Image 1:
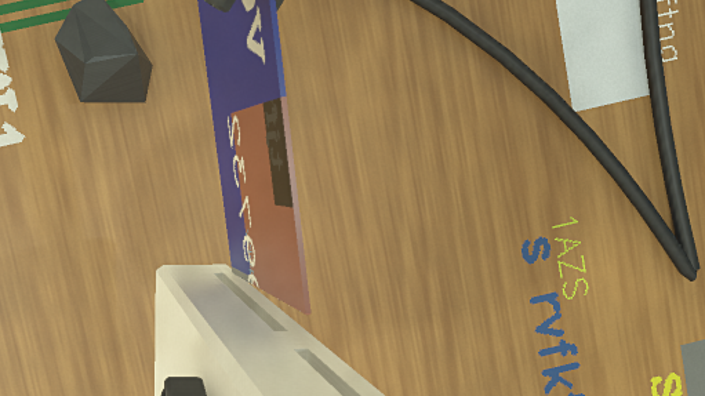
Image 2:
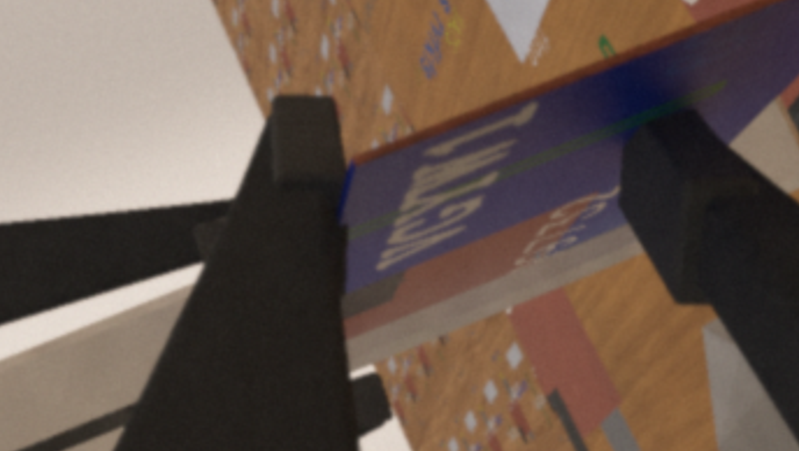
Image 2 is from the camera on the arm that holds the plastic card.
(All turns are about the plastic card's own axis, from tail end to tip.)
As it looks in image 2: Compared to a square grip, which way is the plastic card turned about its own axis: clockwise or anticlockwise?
anticlockwise

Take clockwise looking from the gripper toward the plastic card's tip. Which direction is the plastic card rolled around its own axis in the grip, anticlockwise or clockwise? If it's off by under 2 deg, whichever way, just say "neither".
anticlockwise

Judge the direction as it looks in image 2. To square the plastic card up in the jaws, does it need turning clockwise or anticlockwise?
clockwise

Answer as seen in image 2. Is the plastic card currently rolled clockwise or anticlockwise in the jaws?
anticlockwise
